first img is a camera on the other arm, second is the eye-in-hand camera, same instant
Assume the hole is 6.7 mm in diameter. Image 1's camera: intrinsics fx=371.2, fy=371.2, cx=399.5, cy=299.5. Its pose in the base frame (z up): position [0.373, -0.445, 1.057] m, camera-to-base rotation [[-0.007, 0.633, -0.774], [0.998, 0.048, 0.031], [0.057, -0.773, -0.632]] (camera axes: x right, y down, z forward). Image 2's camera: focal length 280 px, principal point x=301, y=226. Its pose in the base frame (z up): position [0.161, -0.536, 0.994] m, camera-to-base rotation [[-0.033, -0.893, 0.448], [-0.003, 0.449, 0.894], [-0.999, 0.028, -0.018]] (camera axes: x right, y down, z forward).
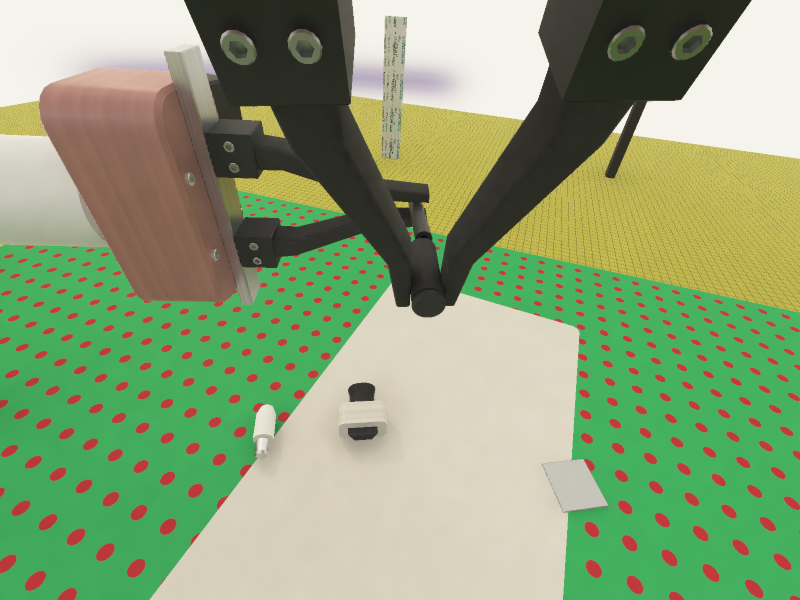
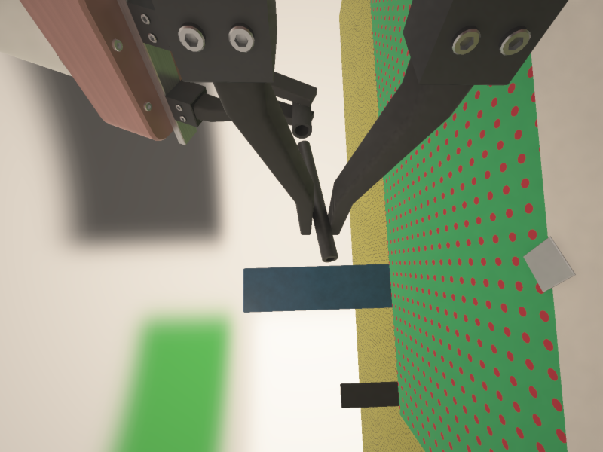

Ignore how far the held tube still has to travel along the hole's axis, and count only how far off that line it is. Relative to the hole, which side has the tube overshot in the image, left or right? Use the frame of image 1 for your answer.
Right
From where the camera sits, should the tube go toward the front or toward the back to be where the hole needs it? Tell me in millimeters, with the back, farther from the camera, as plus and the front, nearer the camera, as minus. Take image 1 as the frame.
-1.0 mm
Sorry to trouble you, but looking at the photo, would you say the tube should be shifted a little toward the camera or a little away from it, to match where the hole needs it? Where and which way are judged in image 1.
toward
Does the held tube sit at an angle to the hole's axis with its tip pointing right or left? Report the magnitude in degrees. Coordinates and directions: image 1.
2° right
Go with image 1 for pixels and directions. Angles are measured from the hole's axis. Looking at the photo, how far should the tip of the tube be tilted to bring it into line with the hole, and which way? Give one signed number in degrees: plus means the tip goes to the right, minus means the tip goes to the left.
-2°
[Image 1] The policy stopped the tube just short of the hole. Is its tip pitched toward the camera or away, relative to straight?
Its tip is pitched toward the camera.
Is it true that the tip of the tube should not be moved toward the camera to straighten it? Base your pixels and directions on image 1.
Yes
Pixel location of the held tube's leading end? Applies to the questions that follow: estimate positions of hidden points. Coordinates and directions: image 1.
x=423, y=239
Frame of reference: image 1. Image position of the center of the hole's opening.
x=421, y=250
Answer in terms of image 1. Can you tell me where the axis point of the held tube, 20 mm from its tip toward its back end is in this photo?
x=419, y=220
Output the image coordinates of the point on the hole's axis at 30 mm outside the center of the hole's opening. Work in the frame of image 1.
x=416, y=208
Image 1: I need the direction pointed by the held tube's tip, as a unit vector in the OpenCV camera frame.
[0.04, 0.52, -0.85]
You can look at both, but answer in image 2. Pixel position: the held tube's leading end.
x=303, y=145
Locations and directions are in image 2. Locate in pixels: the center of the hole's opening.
x=301, y=131
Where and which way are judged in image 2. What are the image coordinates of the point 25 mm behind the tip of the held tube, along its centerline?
x=313, y=187
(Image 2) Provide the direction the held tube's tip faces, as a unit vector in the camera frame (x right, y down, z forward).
[-0.17, -0.86, 0.47]
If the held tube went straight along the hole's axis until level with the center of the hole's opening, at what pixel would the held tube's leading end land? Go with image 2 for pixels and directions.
x=303, y=133
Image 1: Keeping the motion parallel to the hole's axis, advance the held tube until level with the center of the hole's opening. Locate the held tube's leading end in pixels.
x=425, y=252
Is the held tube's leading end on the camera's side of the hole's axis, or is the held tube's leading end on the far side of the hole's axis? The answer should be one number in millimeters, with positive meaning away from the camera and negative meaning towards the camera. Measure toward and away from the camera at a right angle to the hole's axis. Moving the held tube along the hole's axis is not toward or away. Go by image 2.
1.5
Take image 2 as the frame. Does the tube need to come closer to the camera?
Yes.
